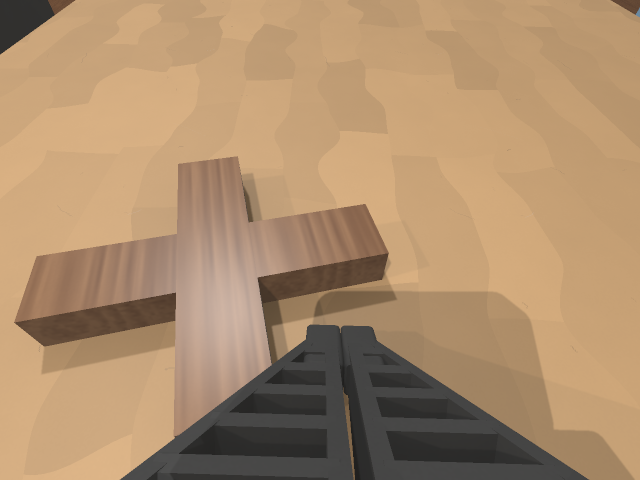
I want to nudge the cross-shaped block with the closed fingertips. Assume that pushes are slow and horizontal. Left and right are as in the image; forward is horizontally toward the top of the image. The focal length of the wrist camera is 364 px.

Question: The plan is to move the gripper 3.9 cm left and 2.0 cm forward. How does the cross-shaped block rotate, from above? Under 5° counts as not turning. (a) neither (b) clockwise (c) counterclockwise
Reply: b

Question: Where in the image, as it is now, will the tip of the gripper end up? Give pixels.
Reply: (226, 284)

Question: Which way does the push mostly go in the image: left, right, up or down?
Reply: left

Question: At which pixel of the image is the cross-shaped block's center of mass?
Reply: (219, 268)

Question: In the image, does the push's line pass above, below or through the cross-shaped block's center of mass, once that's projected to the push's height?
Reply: Below it

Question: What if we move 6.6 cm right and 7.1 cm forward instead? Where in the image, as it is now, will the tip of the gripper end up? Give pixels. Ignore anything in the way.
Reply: (482, 191)

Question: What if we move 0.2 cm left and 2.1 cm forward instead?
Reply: (331, 283)
